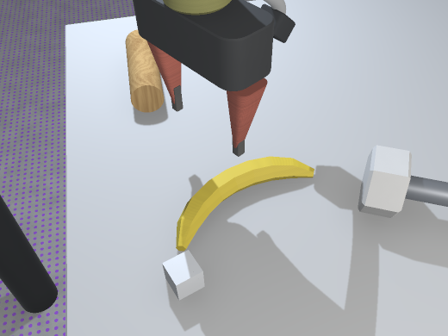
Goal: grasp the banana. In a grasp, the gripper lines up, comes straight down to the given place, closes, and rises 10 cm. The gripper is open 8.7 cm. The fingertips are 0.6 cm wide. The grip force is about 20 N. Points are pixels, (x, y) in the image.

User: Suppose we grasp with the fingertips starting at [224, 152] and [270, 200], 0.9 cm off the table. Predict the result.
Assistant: It's held firmly, and lifts cleanly.
